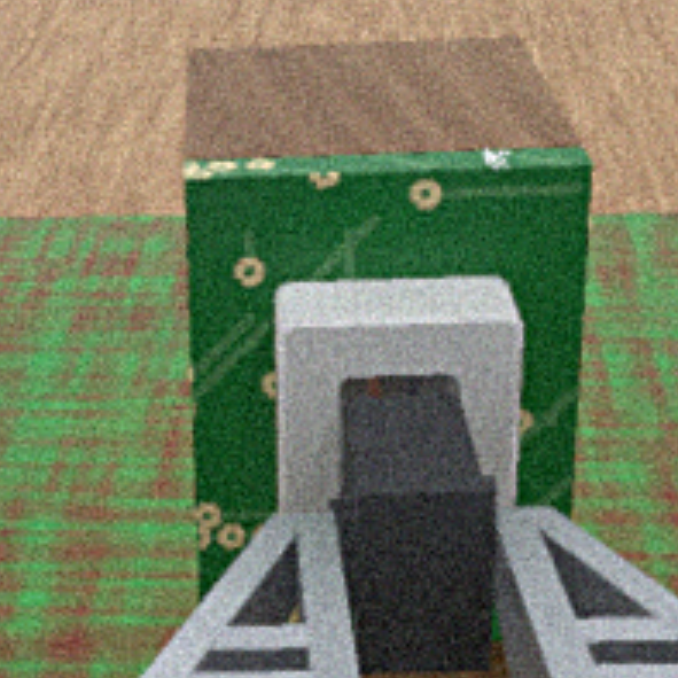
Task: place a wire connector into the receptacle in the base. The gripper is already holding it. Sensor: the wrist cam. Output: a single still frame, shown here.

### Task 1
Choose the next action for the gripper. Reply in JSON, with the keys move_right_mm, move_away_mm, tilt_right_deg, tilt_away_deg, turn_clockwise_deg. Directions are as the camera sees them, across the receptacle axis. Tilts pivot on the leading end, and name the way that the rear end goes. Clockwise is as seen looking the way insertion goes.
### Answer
{"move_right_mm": 0.0, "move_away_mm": 0.0, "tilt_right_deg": 0, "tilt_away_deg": 0, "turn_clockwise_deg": 0}
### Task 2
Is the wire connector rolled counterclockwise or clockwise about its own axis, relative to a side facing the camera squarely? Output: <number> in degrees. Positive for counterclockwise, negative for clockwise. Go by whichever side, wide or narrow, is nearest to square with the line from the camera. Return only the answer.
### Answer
-11
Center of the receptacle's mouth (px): (398, 451)
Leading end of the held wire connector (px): (401, 468)
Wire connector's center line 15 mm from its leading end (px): (423, 577)
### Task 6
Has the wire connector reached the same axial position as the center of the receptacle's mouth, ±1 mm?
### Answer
No
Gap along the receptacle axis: 2.7 mm
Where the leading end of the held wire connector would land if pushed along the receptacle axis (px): (398, 451)
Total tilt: 0 degrees
